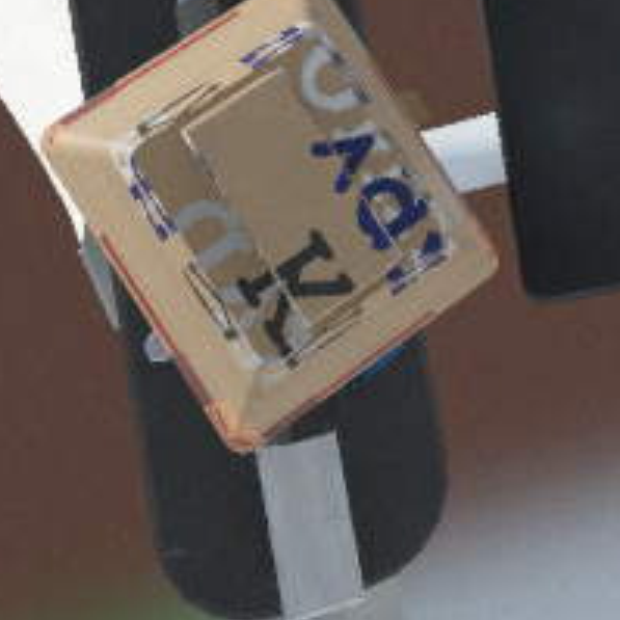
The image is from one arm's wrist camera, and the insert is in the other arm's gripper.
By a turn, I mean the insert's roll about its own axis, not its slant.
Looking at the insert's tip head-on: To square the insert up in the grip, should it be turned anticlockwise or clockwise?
clockwise

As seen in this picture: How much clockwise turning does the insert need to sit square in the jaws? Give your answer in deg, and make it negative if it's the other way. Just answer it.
22

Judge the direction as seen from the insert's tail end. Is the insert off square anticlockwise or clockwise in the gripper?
clockwise

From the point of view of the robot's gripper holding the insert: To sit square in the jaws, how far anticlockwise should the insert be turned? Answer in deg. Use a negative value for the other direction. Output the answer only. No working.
22
